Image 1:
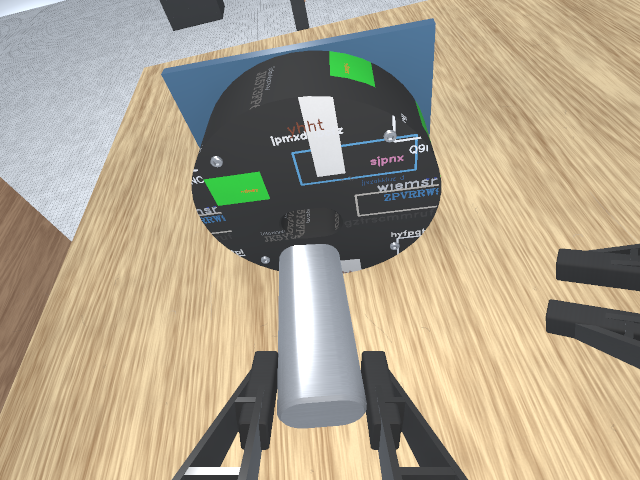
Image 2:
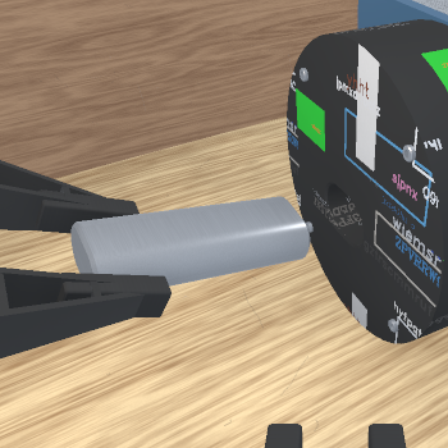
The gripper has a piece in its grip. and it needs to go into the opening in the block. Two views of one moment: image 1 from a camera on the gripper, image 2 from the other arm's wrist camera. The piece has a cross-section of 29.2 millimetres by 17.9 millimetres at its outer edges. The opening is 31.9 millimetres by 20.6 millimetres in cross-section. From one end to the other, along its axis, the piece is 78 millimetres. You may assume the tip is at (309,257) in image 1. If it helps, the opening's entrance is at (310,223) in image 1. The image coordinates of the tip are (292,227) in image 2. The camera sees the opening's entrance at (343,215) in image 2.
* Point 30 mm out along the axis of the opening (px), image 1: (309,271)
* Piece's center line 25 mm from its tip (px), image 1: (312,294)
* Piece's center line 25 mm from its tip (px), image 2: (235,236)
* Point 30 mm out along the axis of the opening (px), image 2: (276,234)
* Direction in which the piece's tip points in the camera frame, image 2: [0.80, -0.17, 0.57]
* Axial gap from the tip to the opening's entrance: 22.9 mm
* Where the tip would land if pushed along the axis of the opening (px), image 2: (343,212)
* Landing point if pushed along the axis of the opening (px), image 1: (310,222)
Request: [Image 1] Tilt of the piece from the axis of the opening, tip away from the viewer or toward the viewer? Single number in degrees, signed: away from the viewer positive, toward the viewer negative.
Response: 14
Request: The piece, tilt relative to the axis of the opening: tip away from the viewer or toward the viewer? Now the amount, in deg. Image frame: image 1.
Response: Away, 14 degrees
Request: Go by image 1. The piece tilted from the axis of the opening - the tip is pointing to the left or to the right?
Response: Left
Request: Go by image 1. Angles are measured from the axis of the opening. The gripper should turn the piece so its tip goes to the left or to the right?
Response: So the tip goes to the right.
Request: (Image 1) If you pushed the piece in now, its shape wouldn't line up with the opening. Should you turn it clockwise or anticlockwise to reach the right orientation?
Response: Turn it anticlockwise.
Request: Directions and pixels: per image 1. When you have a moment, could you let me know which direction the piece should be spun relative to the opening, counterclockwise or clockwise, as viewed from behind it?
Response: Counterclockwise
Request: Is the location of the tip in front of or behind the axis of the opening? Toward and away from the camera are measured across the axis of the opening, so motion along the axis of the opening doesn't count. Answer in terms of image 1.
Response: In front
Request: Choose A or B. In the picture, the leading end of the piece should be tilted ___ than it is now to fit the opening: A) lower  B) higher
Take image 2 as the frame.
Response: B
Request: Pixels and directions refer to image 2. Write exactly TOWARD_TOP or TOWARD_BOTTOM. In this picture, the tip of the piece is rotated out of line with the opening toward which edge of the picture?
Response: TOWARD_BOTTOM
